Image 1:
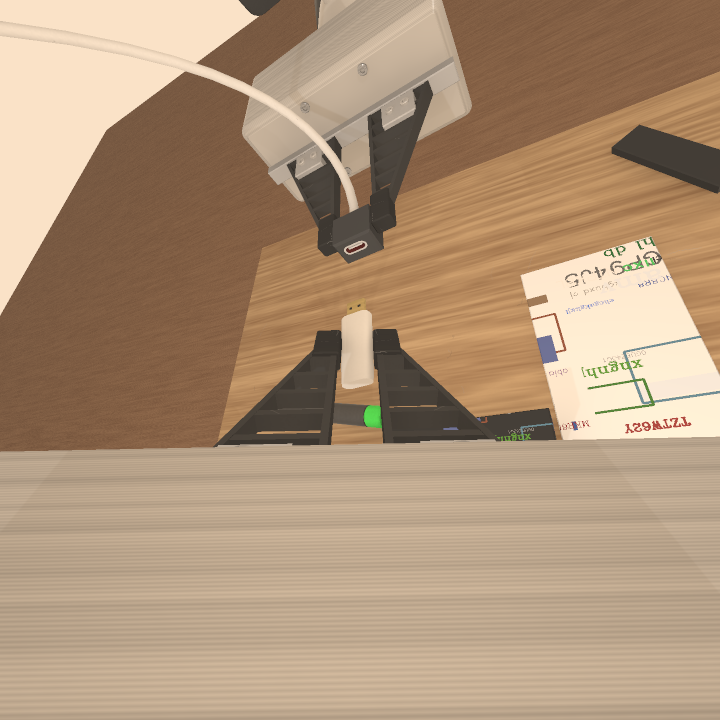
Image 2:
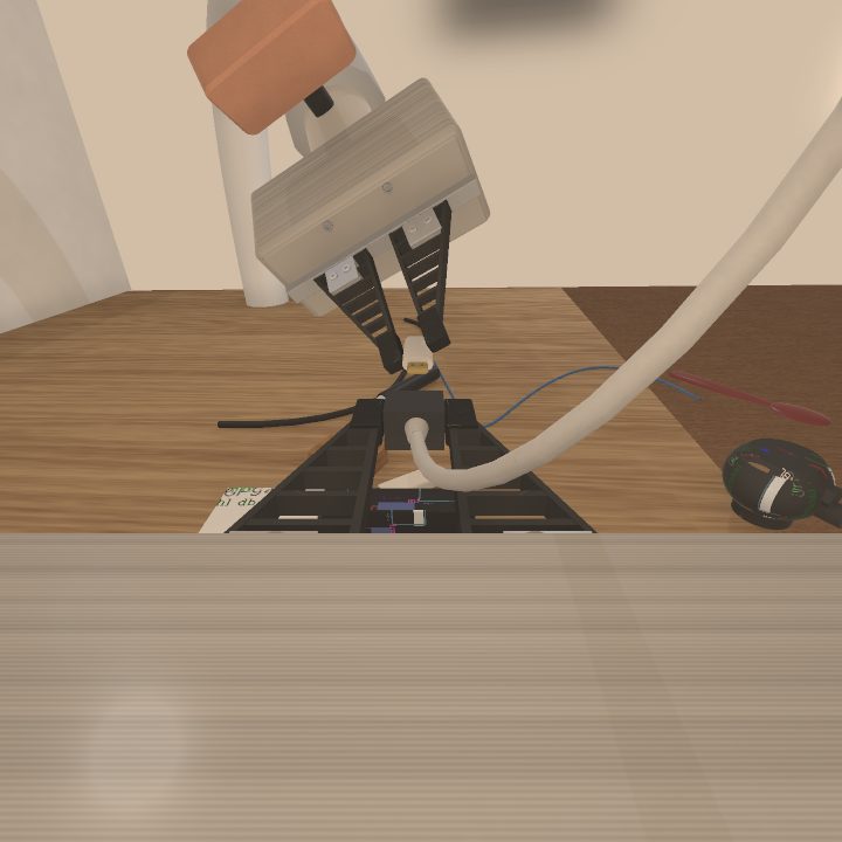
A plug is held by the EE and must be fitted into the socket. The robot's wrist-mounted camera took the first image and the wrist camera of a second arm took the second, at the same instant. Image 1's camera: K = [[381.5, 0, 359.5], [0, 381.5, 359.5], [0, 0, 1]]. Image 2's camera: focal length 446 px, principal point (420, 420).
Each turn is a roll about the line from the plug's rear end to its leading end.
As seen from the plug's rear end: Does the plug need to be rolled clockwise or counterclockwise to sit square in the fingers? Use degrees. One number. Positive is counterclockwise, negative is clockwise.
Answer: -29
